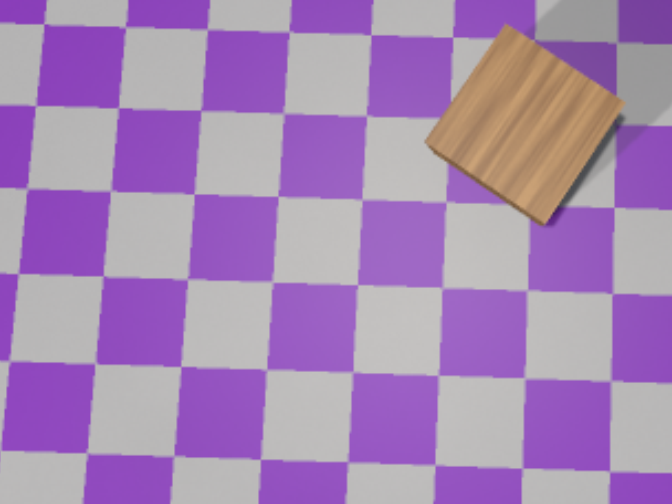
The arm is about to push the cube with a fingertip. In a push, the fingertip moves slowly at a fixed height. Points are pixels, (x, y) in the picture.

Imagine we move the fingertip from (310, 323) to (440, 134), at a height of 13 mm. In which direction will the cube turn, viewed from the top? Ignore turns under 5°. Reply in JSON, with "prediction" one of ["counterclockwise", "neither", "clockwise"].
{"prediction": "clockwise"}
